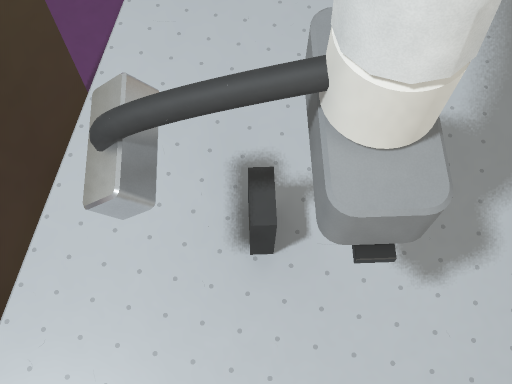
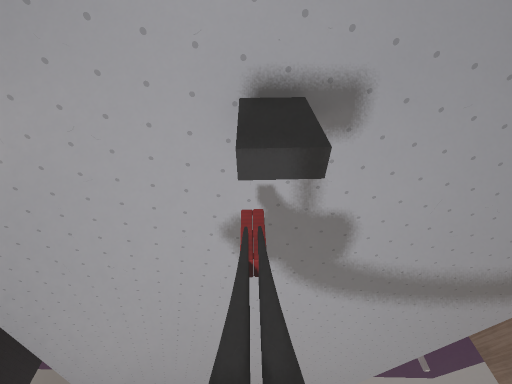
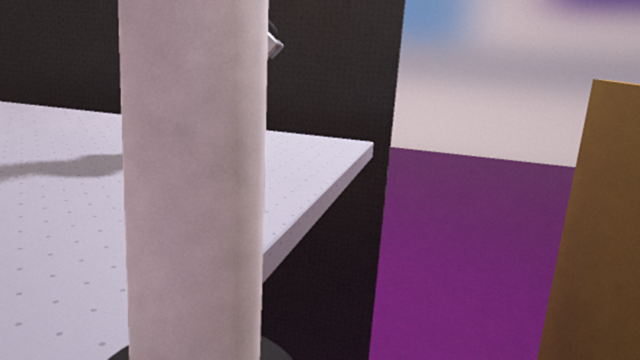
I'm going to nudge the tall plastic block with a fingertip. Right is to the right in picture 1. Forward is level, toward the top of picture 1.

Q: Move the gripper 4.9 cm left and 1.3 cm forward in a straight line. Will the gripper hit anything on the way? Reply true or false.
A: true
